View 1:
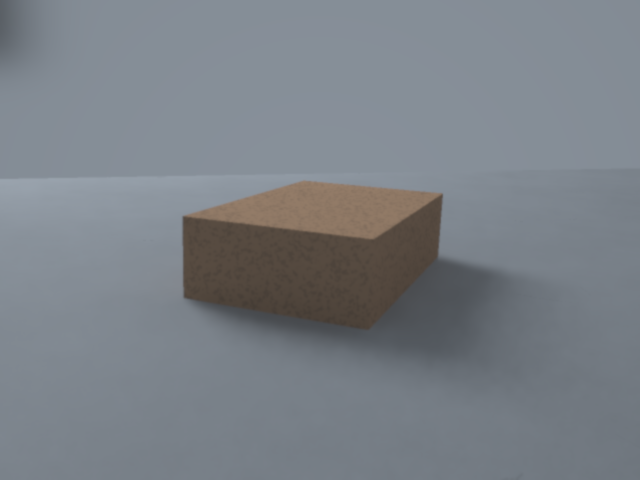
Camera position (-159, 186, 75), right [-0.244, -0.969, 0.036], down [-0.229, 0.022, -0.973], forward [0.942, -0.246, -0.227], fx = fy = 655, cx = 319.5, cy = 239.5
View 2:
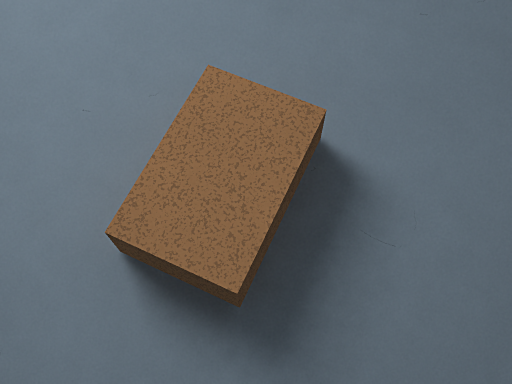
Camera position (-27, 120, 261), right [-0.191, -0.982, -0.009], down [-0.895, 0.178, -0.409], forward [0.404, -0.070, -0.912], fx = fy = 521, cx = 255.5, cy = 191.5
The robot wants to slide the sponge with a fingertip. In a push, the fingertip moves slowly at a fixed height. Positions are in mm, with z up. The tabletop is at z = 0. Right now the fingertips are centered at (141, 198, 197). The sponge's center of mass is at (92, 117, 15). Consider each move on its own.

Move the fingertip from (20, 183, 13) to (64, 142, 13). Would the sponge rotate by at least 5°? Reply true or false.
false

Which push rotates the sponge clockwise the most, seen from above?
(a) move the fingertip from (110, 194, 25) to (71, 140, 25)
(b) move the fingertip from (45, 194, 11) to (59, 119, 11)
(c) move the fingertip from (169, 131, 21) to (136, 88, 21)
(c)

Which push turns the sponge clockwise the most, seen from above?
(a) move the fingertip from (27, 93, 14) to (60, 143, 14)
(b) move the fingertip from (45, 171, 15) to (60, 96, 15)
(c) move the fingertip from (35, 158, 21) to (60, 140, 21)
(a)
